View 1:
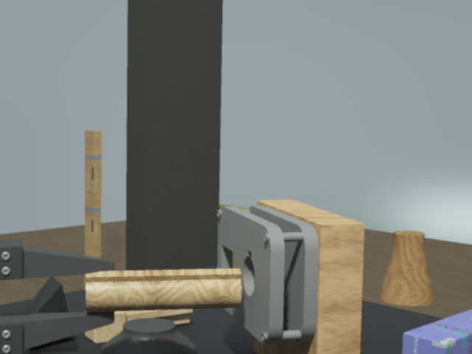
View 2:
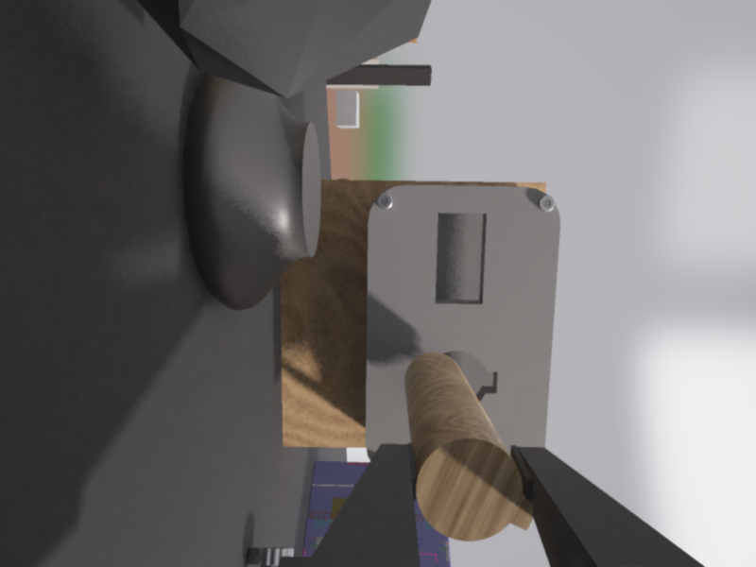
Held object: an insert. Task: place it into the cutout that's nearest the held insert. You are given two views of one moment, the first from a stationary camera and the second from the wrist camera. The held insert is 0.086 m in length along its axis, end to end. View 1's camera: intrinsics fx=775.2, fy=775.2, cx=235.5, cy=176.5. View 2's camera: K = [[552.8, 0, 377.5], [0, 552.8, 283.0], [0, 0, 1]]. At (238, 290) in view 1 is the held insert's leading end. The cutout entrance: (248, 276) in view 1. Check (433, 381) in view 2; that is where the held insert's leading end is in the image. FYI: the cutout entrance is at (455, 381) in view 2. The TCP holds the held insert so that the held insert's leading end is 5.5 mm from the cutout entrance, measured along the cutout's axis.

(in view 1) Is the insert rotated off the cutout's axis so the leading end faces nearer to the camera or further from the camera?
Nearer
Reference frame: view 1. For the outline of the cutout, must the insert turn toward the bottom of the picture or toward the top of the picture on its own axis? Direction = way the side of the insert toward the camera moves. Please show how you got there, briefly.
Across its leading end, its midline runs from (236, 306) to (240, 273)
Matched to the cutout, that would run from (237, 309) to (238, 270)
So it's rolled about 23° toward the bottom of the picture
Answer: Up
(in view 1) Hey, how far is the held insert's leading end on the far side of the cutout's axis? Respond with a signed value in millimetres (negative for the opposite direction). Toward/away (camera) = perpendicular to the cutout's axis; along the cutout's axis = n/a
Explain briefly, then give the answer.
View 1: leading end at (238, 290), cutout at (248, 276)
View 2: leading end at (433, 381), cutout at (455, 381)
Let g be the gap along the axis, d the offset away from view 1's camera, and s the offset downward in view 1
s ≈ 7.7 mm
In view 1 it looks 6.4 mm out along the axis: 0.95 g + 0.3 d = 6.4
In view 2 it looks -2.6 mm out along the axis: 0.35 g - 0.93 d - 0.11 s = -2.6
Solving: g = 5.5 mm, d = 4.0 mm
Answer: 4.0
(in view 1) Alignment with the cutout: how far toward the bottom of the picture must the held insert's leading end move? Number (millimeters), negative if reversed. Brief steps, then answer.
Leading end at (238, 290), cutout at (248, 276)
Gap along the axis ≈ 5.5 mm
Pushed straight in, it lands at (247, 289)
Its miss has a component of 13.4 px toward the bottom of the picture
Scale that way ≈ 1.74 px/mm
Offset = 13.4 / 1.74 = 7.7 mm
Answer: -7.7
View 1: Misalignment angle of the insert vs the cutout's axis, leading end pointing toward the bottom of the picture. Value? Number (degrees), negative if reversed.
1
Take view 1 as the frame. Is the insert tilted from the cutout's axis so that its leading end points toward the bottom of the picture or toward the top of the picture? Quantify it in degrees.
1° down
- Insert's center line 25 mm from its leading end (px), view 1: (195, 291)
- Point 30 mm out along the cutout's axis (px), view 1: (198, 278)
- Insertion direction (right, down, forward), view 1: [0.96, -0.01, 0.28]
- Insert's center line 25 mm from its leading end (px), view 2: (440, 401)
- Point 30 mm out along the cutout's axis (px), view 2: (467, 415)
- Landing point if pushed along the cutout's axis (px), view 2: (432, 375)
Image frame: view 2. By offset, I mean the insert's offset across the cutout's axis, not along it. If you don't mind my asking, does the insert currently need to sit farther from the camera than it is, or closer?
farther
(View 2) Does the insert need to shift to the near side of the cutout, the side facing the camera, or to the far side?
far
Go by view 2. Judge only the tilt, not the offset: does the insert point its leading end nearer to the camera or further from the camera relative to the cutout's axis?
Further
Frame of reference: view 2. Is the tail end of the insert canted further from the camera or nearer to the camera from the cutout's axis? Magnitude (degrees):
6° nearer
